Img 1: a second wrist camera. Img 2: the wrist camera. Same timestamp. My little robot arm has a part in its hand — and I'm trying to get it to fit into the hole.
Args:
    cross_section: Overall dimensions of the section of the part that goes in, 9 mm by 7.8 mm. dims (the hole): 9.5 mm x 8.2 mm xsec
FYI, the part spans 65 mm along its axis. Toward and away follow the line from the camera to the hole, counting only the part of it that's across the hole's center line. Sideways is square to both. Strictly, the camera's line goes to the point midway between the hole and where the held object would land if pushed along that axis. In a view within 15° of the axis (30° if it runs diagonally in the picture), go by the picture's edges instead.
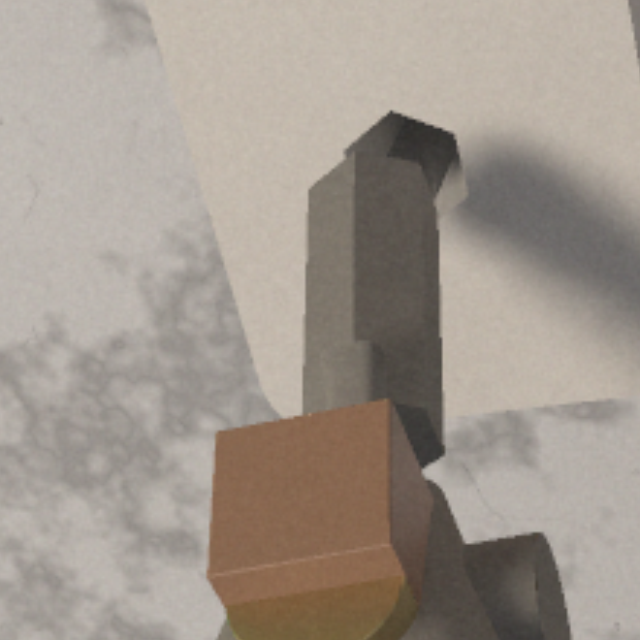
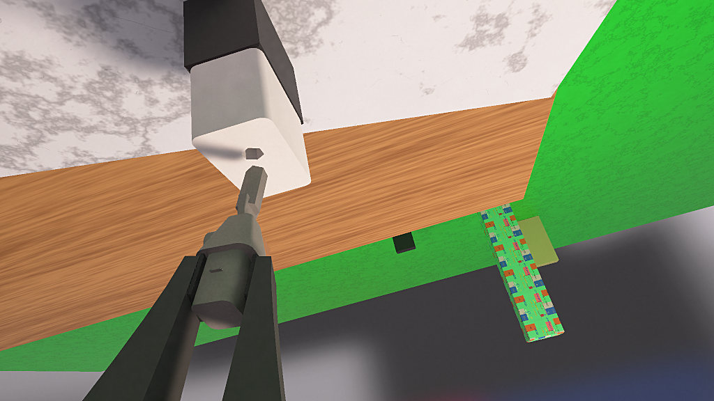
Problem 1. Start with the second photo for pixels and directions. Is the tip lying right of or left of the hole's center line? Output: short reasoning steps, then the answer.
Tip at [257, 173], hole at [252, 153]
Gap along the axis ≈ 8.5 mm
Pushed straight in, it lands at [255, 156]
Its miss has a component of 2.1 px right
Scale that way ≈ 2.45 px/mm
Offset = 2.1 / 2.45 = 0.9 mm
So: right

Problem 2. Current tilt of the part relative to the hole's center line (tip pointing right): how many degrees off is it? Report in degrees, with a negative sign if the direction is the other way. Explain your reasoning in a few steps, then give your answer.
Tip at [257, 173]
50 mm back along its center line: [231, 272]
If it were straight, that would be at [269, 290]
The difference has a component of 34.6 px left
At about 3.07 px/mm, that's 34.6 / 3.07 = 11.3 mm
Its back end leans asin(11.3 / 50) = 13° that way, so its tip points right
So: 13

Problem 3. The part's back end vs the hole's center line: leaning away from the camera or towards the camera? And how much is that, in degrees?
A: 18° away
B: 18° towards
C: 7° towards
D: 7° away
B

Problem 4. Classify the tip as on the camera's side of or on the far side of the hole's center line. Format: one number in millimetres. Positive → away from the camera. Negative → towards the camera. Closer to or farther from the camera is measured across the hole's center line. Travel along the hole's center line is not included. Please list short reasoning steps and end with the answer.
The second photo: tip at [257, 173], hole at [252, 153]
The first photo: tip at [373, 197], hole at [406, 173]
Let g be the gap along the axis, d the offset away from the second photo's camera, and s the offset to the right in the second photo
s ≈ 0.9 mm
In the second photo it looks 8.0 mm out along the axis: 0.82 g + 0.58 d = 8.0
In the first photo it looks 2.3 mm out along the axis: 0.43 g - 0.87 d + 0.24 s = 2.3
Solving: g = 8.5 mm, d = 1.8 mm
So: 1.8
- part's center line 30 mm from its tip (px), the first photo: [373, 553]
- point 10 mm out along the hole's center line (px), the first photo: [378, 232]
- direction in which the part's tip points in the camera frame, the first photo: [0.00, -0.81, 0.59]
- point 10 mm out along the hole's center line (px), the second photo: [254, 174]
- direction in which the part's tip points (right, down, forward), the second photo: [-0.02, -0.69, 0.73]
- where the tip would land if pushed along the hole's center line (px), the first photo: [397, 148]

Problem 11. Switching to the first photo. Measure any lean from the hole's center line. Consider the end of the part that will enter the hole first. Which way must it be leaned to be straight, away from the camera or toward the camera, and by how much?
Away from the camera, 14°
